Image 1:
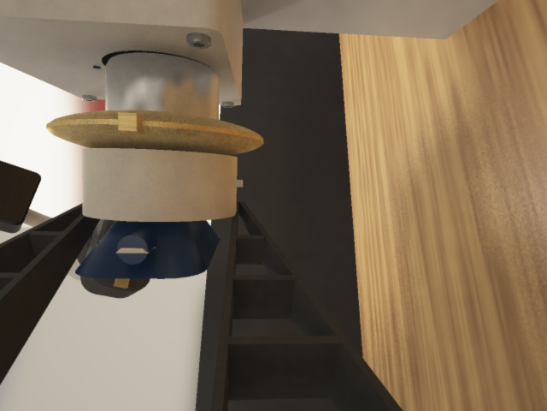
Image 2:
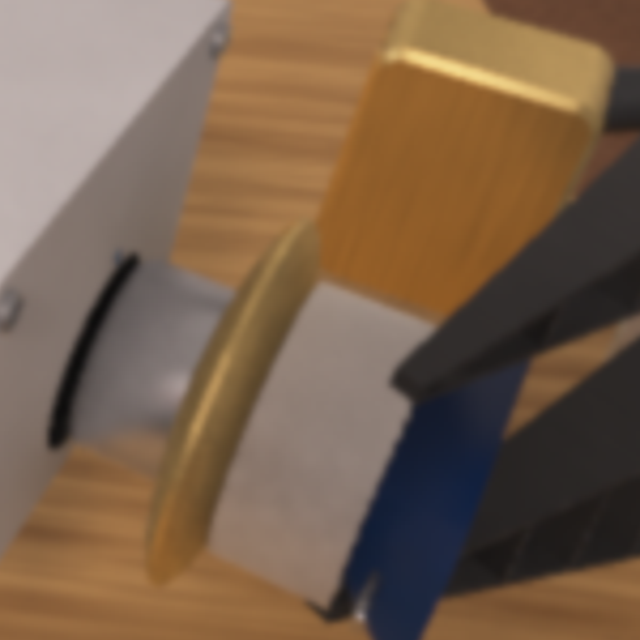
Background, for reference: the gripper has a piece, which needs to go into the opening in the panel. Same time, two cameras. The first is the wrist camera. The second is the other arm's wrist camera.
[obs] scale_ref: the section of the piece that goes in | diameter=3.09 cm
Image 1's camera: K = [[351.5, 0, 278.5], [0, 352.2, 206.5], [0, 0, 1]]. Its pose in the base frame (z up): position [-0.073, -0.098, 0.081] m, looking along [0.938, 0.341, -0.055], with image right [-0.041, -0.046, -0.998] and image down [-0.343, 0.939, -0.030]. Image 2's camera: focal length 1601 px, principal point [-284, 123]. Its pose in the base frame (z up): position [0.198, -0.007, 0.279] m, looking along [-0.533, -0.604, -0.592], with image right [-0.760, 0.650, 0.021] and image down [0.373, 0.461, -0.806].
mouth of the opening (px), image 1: [161, 69]
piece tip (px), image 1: [165, 70]
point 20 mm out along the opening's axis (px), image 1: [161, 137]
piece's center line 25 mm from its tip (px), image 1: [164, 158]
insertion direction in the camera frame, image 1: [0.03, -1.00, -0.08]
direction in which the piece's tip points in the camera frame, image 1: [0.03, -1.00, -0.08]
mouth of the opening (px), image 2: [95, 351]
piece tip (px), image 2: [113, 349]
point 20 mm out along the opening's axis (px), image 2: [225, 409]
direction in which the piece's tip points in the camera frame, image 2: [-0.83, -0.35, 0.44]
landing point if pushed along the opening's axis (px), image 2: [104, 345]
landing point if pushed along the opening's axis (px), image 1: [165, 65]
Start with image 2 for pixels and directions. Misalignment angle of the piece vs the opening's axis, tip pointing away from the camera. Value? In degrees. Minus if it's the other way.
0
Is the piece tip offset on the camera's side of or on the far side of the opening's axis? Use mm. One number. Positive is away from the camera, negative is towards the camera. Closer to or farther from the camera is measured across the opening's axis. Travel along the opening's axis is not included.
5
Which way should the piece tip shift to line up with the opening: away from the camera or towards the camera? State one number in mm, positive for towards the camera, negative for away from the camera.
5
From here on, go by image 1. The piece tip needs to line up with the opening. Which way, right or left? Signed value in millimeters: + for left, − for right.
1
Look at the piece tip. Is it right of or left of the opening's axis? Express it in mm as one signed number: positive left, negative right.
-1
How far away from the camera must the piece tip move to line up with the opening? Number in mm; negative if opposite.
5
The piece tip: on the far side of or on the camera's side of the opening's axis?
camera's side
